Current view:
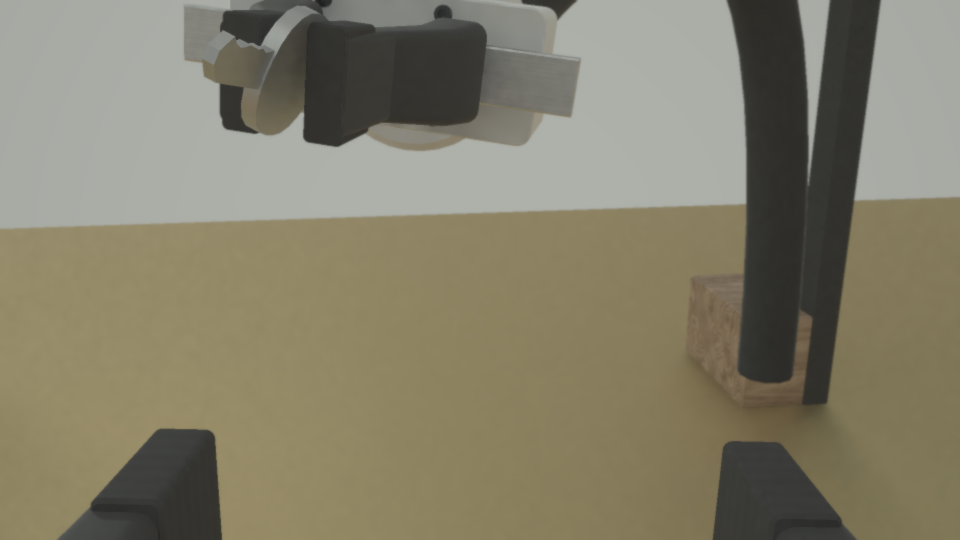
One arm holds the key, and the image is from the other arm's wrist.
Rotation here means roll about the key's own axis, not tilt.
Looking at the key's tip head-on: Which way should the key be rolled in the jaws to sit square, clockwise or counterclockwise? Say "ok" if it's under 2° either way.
counterclockwise
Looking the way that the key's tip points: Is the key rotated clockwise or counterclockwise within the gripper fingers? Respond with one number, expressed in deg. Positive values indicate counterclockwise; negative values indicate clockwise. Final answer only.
18.7
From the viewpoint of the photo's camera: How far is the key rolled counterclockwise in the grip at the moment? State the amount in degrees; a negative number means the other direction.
-18.7
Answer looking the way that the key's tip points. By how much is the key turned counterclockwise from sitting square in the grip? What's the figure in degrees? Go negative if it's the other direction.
18.7
